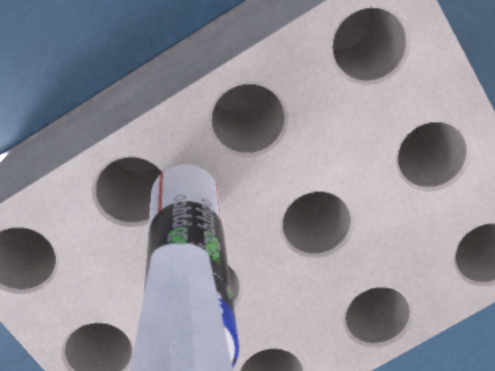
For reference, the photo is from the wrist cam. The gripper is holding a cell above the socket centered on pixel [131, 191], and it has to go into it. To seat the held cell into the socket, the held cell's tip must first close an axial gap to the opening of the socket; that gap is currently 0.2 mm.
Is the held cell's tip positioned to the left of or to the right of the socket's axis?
Right
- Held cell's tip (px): (185, 194)
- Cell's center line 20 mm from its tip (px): (186, 230)
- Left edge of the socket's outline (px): (95, 190)
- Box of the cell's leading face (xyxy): [151, 163, 218, 224]
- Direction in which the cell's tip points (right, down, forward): [-0.08, -0.31, 0.95]
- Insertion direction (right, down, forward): [-0.08, -0.31, 0.95]
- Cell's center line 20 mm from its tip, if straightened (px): (186, 230)
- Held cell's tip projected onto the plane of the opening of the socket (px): (184, 194)
